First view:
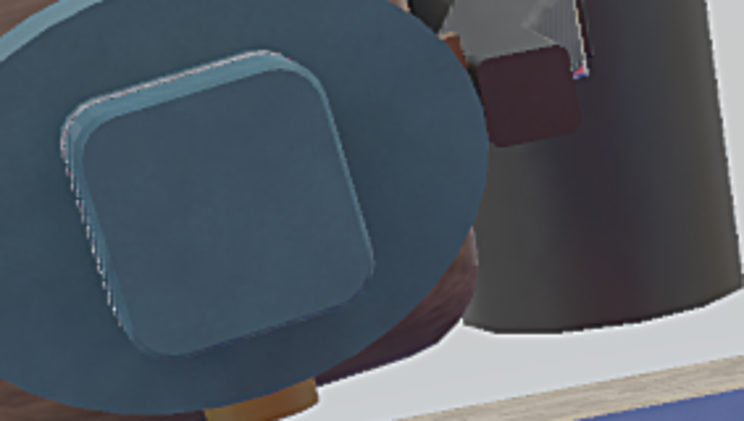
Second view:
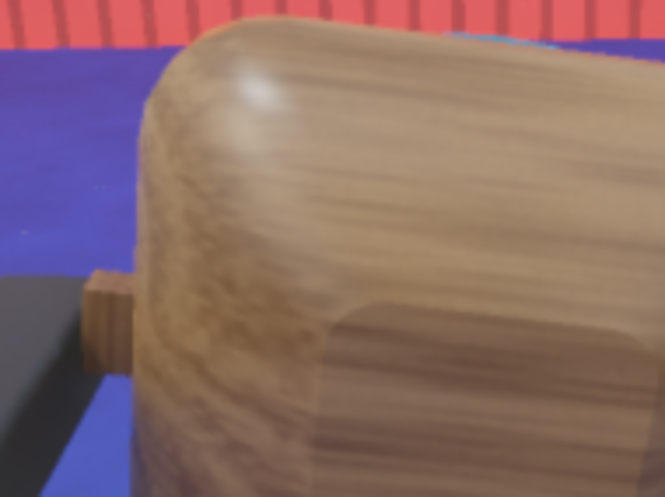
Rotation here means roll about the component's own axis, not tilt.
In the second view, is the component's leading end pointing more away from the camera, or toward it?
Away
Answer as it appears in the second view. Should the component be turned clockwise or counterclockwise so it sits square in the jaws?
Counterclockwise
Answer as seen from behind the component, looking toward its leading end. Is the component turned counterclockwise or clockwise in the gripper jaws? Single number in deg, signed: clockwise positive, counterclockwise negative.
+6
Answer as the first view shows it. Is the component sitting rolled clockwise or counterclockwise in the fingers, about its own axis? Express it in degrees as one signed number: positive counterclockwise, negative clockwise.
+6
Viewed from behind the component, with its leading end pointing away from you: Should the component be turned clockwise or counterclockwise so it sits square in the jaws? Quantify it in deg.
6 deg counterclockwise
